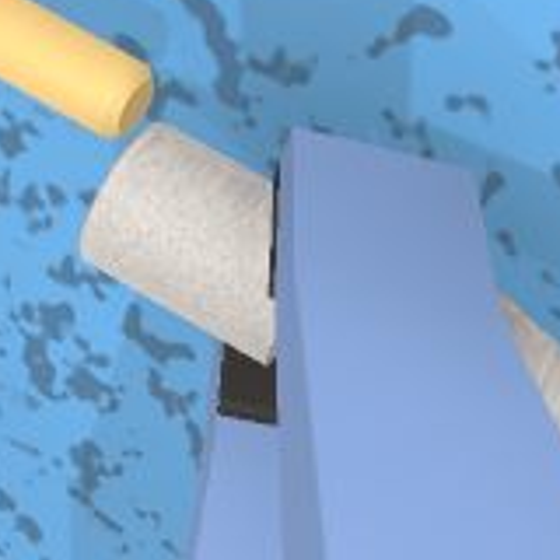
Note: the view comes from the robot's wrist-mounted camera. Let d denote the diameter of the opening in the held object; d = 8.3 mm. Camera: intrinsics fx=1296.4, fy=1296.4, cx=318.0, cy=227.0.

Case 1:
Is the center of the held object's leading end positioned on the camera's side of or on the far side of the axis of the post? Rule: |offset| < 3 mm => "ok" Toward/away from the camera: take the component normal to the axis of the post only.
far side
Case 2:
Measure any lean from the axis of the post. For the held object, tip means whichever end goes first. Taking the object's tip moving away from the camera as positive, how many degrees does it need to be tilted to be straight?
4°
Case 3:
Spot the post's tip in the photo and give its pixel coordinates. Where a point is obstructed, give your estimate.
(136, 107)
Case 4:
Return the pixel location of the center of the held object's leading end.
(122, 189)
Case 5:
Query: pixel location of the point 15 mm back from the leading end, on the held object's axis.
(252, 264)
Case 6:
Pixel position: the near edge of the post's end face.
(127, 101)
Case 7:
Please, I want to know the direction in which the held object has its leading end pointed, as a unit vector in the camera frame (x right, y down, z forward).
[-0.87, -0.49, 0.10]
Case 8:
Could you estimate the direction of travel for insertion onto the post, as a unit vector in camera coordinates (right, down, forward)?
[-0.86, -0.49, 0.17]
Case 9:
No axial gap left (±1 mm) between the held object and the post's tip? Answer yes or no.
yes
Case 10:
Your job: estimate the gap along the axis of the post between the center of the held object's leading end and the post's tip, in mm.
1 mm
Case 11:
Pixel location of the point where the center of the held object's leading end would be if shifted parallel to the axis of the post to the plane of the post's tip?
(116, 186)
